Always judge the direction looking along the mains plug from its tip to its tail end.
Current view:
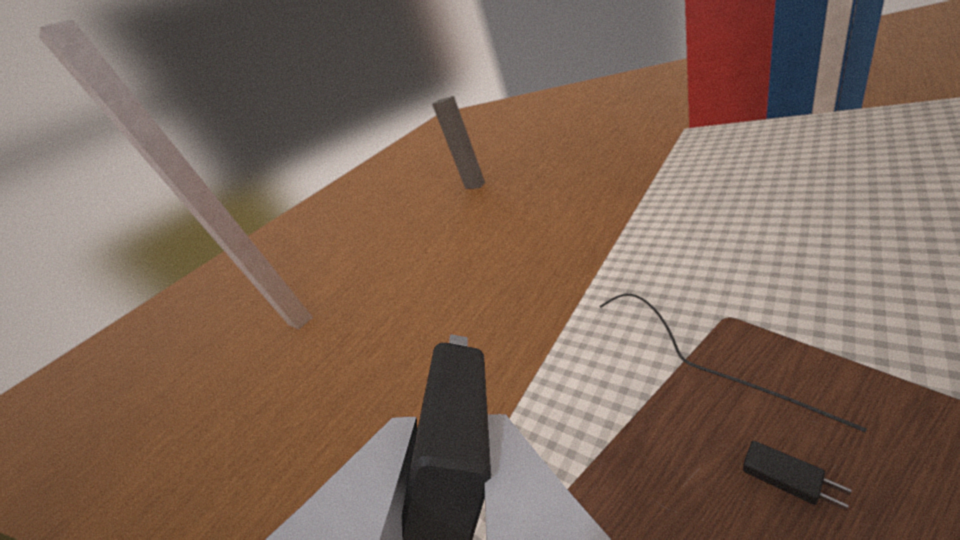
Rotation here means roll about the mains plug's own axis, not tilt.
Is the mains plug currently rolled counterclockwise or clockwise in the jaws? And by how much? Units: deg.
Counterclockwise, 14°
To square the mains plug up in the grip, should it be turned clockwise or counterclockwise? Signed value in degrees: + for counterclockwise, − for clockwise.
-14
